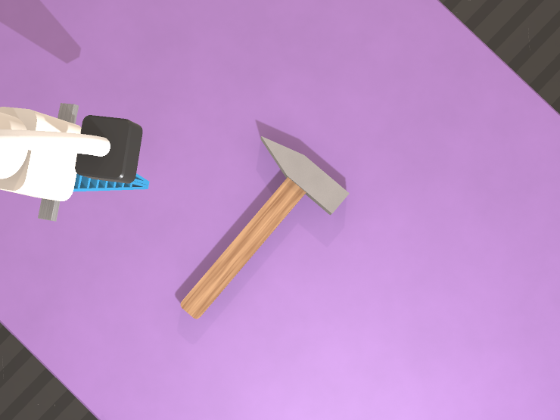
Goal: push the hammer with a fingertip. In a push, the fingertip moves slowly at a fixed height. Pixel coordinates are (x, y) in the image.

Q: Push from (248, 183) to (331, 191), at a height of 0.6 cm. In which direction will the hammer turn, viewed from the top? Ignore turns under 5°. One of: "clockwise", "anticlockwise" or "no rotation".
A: anticlockwise
